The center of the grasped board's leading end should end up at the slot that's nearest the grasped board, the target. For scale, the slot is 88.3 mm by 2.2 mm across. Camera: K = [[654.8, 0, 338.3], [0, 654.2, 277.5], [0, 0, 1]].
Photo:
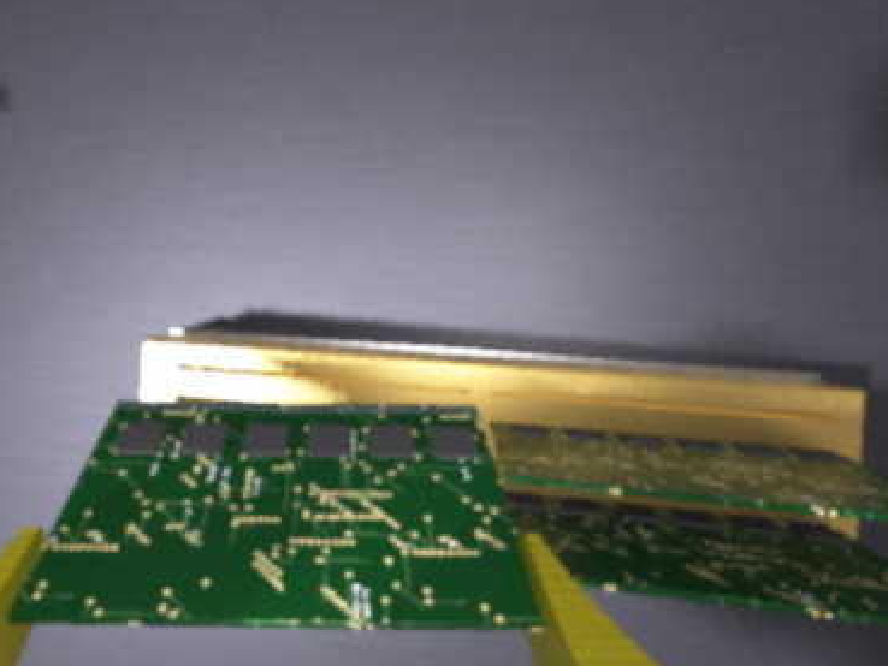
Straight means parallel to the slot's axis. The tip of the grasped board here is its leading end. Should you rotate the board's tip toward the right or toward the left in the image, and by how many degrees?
Toward the right, 8°
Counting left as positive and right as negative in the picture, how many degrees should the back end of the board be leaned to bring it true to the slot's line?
8°
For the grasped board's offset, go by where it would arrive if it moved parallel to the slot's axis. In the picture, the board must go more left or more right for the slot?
More left
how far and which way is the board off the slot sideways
2 mm right
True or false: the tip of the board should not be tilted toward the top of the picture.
True
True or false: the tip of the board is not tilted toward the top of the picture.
False
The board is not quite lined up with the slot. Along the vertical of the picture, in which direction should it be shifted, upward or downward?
Upward
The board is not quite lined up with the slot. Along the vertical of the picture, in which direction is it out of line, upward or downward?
Downward
